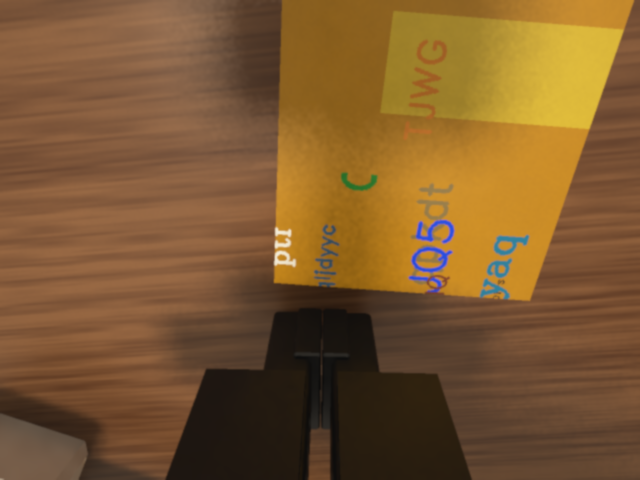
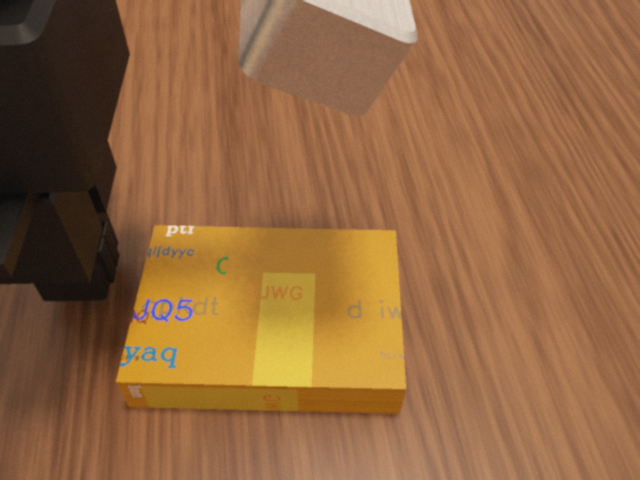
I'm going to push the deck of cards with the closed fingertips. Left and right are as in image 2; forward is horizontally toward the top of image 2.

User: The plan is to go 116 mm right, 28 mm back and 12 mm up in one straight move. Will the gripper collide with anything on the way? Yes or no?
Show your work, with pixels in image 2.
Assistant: Path of the gripper's tip: (81, 269) to (426, 319)
Height above the table: 7 mm to 20 mm
After 13 mm, a finger hits the deck of cards at (143, 272).
Answer: Yes
